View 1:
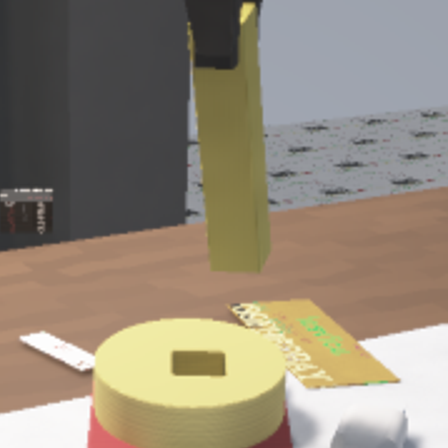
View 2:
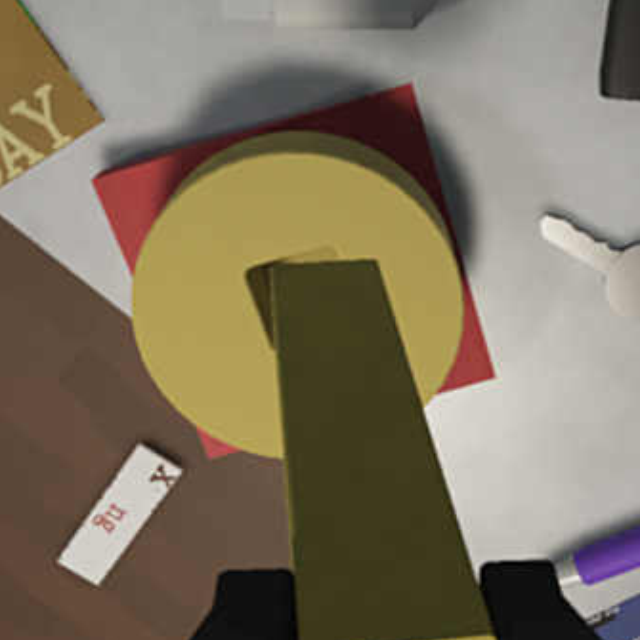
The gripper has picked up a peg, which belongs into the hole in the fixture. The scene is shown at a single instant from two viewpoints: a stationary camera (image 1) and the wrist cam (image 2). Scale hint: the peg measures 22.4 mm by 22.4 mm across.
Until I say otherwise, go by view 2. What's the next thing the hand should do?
Swing the peg's rear end 6.8° to the left and 4.5° nearer to the camera, pivoting on its leading end. Roll it 16.2° anticlockwise, as seen from its rear end. Move the peg 5.5 mm to the left and 20.2 mm further from the camera. Then push it straight in.

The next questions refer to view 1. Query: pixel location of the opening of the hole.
[199, 362]

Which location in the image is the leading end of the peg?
[241, 259]

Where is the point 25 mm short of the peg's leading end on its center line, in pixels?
[236, 207]

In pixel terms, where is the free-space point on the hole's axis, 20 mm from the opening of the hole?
[200, 324]

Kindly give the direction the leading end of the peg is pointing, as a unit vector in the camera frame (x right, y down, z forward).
[0.13, 0.80, 0.58]

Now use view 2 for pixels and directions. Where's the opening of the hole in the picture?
[303, 299]

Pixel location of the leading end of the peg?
[325, 309]

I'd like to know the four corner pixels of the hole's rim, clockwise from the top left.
[242, 269], [334, 242], [362, 328], [274, 353]

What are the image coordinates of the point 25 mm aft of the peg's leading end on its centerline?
[336, 367]

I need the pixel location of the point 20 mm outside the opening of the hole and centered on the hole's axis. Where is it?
[299, 327]

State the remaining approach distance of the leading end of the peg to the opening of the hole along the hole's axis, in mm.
58.1 mm

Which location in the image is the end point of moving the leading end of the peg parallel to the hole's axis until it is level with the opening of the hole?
[332, 230]

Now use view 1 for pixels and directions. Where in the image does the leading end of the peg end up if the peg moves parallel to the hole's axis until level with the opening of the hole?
[234, 376]
